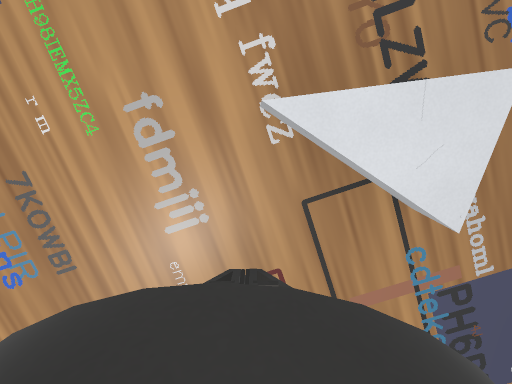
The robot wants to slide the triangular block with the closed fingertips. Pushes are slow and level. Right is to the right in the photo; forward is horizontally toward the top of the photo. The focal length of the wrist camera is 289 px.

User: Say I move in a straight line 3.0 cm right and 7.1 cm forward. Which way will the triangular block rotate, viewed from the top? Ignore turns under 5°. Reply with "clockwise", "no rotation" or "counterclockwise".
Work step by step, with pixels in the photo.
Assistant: The push goes from [245, 278] to [339, 73].
In the photo, it goes mostly up.
The center of mass is at [394, 135]. Projected to the push's height, it's at [384, 135].
The push's line passes left of the center of mass.
Pushing up, left of the center of mass, turns it clockwise.
Answer: clockwise

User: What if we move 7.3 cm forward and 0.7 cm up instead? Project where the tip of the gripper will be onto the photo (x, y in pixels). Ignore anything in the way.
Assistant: [242, 64]

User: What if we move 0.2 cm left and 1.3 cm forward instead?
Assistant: [239, 245]

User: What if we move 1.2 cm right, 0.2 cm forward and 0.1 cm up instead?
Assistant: [279, 273]
